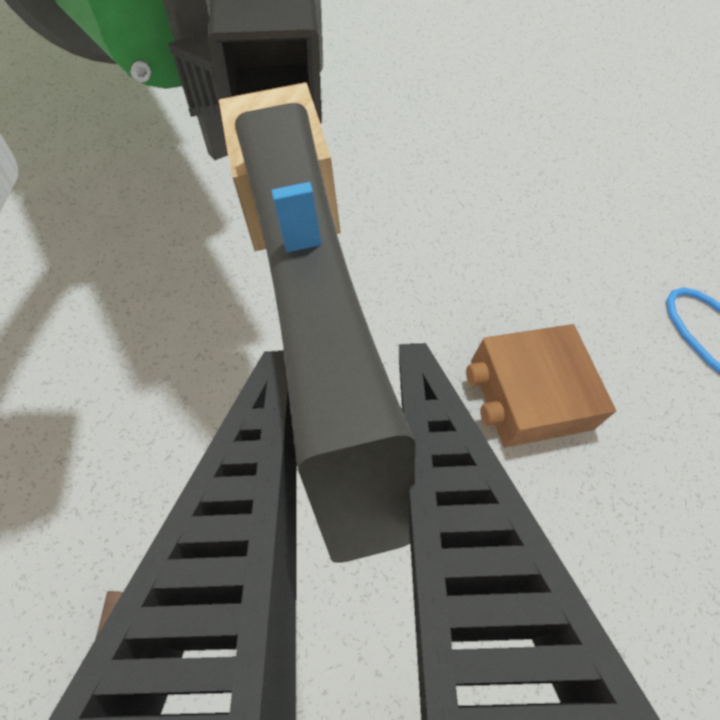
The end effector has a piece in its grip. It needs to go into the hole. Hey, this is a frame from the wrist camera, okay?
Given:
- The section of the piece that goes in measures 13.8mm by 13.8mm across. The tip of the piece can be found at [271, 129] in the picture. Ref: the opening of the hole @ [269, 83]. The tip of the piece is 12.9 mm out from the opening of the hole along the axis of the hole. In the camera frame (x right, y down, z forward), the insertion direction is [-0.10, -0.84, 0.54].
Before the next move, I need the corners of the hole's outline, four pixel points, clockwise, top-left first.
[221, 45], [306, 42], [311, 117], [235, 120]

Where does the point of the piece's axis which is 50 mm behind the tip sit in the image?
[329, 365]

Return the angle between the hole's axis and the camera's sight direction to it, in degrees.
32°

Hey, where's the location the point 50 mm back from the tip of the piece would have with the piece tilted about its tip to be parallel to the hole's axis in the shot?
[278, 388]

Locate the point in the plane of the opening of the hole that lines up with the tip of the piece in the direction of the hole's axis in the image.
[269, 83]

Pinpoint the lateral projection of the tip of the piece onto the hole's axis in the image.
[270, 128]

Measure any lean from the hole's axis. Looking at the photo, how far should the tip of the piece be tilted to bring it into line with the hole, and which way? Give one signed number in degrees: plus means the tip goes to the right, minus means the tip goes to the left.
7°

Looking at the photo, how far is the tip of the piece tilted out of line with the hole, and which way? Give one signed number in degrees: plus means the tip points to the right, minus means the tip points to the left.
-7°

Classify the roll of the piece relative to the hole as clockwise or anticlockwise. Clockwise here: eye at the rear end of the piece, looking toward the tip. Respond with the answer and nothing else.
Anticlockwise

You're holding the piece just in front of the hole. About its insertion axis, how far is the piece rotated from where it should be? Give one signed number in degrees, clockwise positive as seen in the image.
-5°

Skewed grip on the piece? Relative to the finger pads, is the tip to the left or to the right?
Left

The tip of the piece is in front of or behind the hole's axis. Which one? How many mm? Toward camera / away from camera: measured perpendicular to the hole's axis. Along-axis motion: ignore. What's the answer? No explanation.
0 mm

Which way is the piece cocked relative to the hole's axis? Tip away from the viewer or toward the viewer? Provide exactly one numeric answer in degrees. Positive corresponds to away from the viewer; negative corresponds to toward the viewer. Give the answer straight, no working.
+5

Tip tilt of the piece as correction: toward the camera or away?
As correction, the tip should be tilted 5° toward the camera.

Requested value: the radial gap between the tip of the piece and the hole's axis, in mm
0 mm
